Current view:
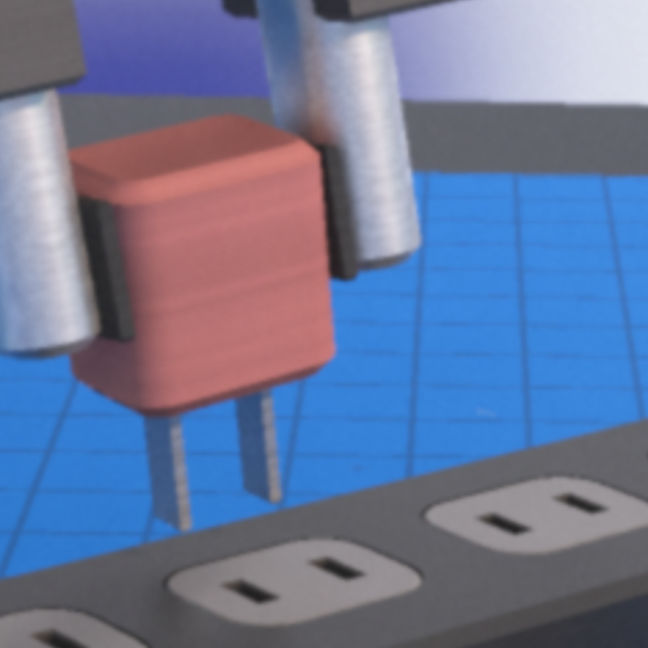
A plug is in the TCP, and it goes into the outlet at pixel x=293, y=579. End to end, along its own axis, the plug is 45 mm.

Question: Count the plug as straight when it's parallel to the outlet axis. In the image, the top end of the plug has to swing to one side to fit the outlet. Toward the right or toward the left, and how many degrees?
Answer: Toward the right, 4°
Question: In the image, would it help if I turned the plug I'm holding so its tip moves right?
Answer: No
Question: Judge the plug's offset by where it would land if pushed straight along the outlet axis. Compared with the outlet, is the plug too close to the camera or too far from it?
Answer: Too far
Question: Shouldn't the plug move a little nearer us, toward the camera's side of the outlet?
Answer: Yes
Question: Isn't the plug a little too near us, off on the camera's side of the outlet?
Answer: No
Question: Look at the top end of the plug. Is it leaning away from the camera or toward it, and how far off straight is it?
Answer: Toward the camera, 3 degrees
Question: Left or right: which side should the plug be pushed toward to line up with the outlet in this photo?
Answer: right
